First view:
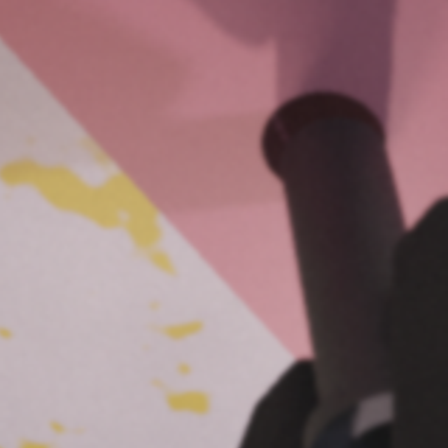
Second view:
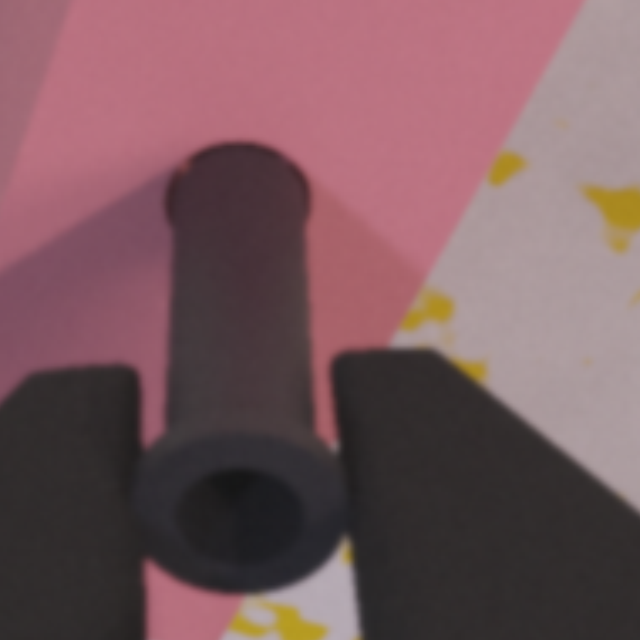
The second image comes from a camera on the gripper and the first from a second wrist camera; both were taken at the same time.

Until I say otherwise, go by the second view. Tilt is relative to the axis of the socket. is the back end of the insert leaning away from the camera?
no

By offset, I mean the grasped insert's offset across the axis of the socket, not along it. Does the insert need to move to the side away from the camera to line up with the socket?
Yes

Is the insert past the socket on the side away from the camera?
No

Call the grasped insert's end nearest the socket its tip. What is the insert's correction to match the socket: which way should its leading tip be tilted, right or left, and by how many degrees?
Left, 2.4 degrees
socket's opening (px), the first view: (323, 145)
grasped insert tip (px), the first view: (334, 164)
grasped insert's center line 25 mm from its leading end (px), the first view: (382, 386)
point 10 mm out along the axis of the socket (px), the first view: (327, 224)
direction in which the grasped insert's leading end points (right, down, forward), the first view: [-0.19, -0.76, 0.63]
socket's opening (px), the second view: (238, 203)
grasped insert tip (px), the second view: (239, 206)
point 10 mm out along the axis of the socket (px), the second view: (245, 298)
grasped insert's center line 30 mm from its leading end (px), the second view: (240, 500)
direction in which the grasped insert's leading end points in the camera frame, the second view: [-0.05, -0.70, 0.72]
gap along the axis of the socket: 1.6 mm
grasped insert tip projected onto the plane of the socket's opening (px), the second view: (238, 191)
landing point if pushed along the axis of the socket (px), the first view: (334, 151)
